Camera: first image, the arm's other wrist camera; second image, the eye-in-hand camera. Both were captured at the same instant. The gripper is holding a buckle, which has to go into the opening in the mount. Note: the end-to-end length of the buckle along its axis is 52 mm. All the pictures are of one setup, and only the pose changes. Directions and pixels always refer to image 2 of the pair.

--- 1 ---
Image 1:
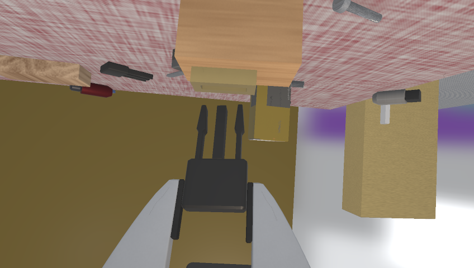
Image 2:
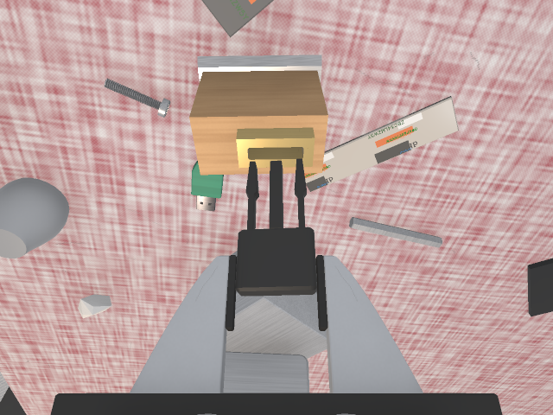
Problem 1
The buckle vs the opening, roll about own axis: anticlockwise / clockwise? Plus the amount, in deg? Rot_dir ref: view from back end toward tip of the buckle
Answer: 6° anticlockwise
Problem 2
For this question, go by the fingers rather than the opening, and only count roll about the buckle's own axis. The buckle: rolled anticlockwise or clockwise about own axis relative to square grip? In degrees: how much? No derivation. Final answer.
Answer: 6° anticlockwise
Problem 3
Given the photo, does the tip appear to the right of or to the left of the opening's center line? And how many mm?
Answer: 0.2 mm right
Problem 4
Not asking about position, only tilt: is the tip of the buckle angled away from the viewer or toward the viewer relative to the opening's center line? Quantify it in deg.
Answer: 19° toward
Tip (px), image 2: (276,164)
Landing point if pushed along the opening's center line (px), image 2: (275,149)

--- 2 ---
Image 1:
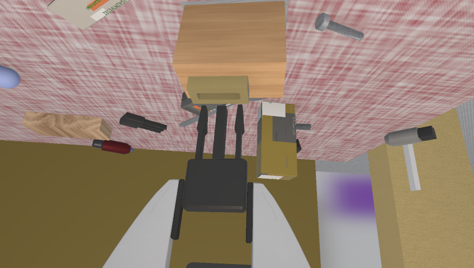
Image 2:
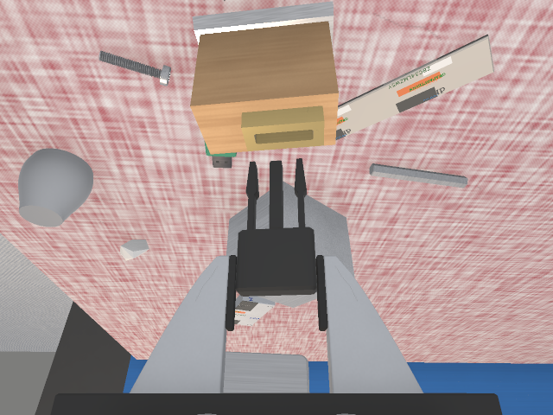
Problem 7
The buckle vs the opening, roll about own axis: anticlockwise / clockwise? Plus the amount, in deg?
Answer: 1° anticlockwise
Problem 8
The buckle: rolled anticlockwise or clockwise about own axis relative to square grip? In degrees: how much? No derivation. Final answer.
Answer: 7° anticlockwise
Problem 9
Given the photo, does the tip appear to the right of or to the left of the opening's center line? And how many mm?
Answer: 3.3 mm left
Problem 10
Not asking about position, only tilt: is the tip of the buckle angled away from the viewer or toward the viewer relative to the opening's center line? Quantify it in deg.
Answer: 2° toward
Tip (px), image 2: (276,164)
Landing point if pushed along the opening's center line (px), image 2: (276,144)

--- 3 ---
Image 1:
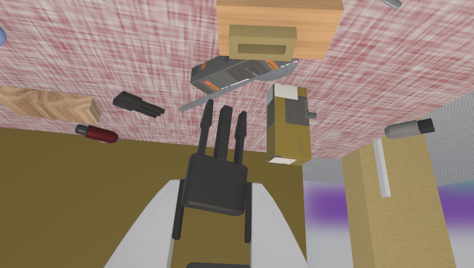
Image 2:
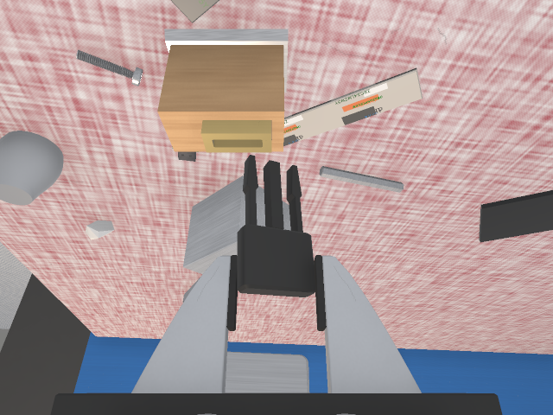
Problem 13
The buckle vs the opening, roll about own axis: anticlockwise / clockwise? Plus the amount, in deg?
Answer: 26° clockwise
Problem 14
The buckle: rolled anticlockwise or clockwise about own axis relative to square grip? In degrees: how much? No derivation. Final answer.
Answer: 26° clockwise
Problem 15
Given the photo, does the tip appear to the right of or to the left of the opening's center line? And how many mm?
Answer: 15.0 mm right
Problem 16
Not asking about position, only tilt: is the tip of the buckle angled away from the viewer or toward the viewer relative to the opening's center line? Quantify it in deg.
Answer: 0°
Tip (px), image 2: (271,164)
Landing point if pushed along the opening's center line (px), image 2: (271,118)

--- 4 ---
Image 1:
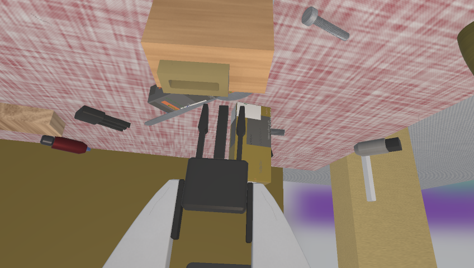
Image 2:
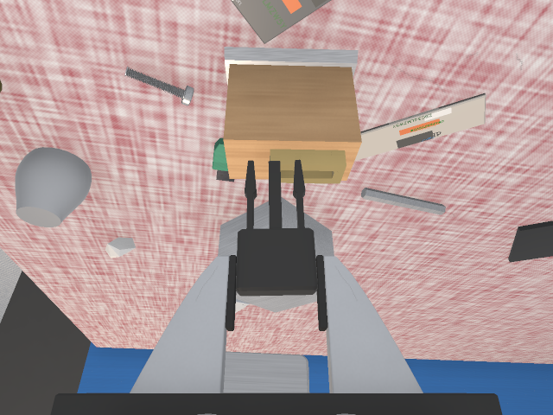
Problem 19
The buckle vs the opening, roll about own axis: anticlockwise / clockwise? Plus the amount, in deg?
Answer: 2° anticlockwise
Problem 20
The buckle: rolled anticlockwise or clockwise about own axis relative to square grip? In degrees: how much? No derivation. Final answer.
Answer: 0°
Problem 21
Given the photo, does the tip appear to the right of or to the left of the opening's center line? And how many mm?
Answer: 13.4 mm left
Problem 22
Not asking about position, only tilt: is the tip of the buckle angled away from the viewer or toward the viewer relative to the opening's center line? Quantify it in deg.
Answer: 0°
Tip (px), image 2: (274,164)
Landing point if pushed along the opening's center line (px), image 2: (274,157)

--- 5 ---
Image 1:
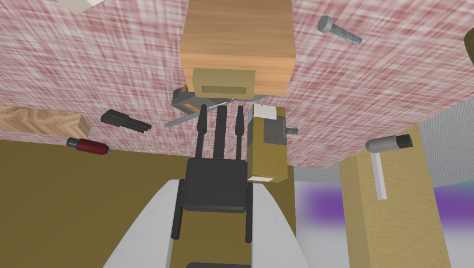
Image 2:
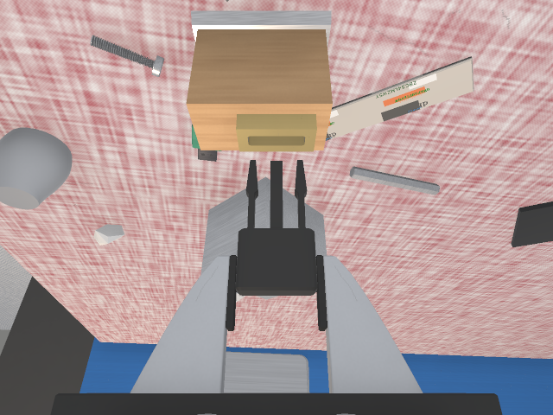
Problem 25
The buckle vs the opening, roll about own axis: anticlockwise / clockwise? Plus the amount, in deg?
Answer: 0°
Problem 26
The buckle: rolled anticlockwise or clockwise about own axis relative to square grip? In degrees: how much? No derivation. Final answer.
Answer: 0°
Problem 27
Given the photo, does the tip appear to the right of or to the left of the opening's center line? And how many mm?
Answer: 0.0 mm
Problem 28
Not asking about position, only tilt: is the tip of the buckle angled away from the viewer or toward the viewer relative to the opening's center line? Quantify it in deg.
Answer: 0°
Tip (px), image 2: (276,164)
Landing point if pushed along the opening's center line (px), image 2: (276,140)
